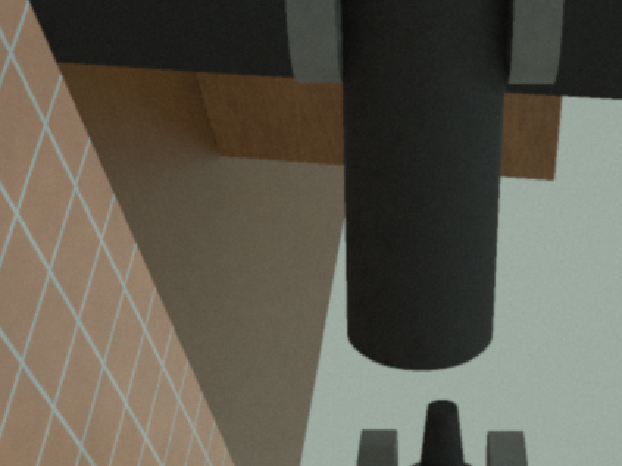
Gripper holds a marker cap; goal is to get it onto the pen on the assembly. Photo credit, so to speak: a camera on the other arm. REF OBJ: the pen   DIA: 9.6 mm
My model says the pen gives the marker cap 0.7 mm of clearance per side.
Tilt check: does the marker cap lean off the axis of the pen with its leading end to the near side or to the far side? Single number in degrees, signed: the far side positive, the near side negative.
3

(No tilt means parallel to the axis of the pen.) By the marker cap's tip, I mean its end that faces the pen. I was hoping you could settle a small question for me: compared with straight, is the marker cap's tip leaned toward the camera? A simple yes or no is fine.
No

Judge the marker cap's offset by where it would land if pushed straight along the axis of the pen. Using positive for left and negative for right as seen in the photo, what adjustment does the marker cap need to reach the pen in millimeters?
-2.1 mm

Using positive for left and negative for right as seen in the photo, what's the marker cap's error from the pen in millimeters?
+2.1 mm

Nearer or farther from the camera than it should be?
nearer

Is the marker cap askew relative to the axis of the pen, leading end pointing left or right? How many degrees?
left, 1 deg
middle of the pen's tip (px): (442, 407)
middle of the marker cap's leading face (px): (419, 333)
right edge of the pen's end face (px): (458, 407)
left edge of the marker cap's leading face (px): (347, 332)
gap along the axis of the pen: 9.2 mm
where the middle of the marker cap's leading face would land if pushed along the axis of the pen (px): (419, 422)
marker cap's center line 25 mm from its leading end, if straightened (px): (419, 54)
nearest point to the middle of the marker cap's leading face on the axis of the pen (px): (443, 320)
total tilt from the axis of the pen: 3 deg
